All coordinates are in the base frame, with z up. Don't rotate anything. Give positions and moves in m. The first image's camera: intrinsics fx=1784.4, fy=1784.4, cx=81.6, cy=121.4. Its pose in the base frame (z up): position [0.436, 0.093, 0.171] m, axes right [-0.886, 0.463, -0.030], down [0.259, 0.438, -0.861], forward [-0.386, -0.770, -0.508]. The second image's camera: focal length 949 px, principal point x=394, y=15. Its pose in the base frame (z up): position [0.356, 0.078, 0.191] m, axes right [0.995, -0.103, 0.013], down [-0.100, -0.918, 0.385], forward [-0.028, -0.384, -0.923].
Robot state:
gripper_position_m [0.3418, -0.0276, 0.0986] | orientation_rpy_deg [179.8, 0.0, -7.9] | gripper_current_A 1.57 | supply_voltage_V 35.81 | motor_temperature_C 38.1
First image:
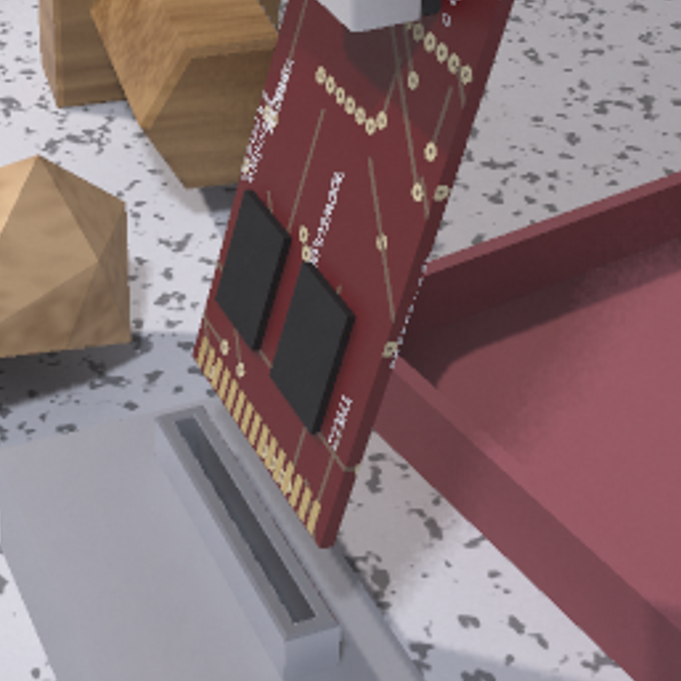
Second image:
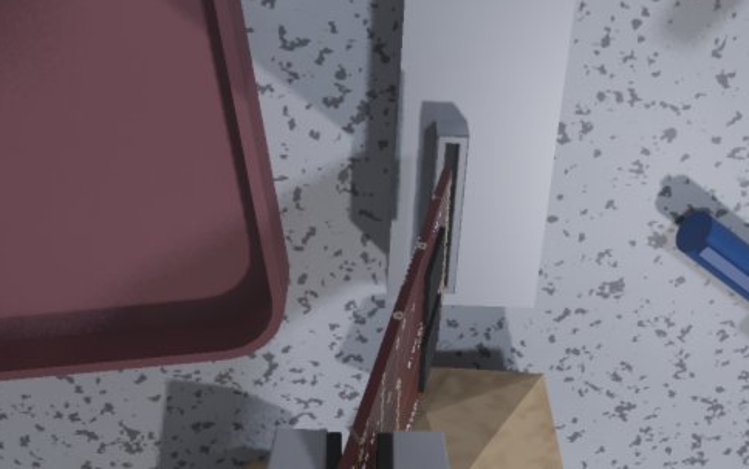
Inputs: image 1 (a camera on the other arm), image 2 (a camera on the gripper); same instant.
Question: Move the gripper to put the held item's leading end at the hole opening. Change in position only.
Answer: [0.0012, -0.0011, -0.0094]
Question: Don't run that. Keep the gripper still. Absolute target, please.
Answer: [0.3418, -0.0276, 0.0986]
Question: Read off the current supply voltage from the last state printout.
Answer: 35.81 V
